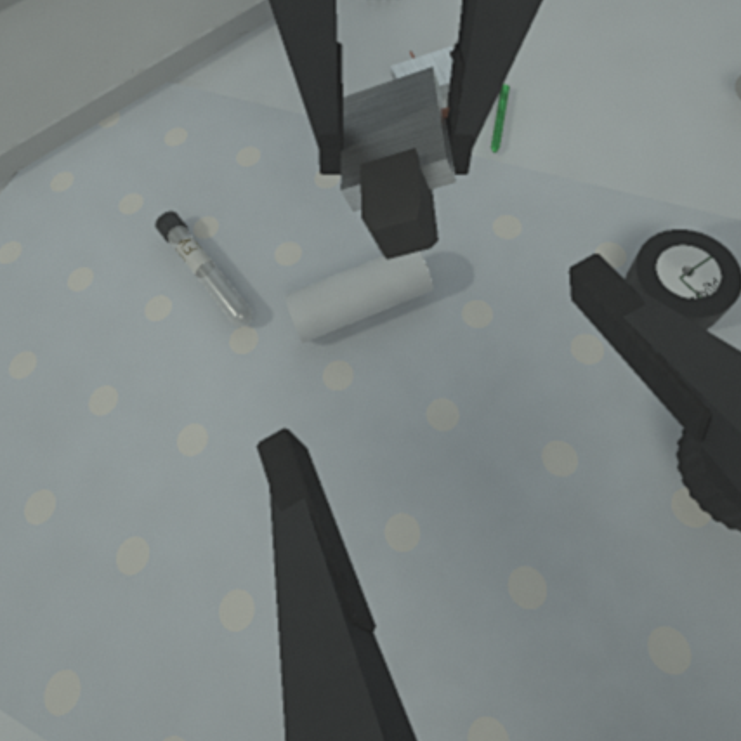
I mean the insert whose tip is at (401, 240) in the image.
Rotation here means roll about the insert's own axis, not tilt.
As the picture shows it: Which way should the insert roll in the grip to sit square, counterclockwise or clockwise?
Clockwise
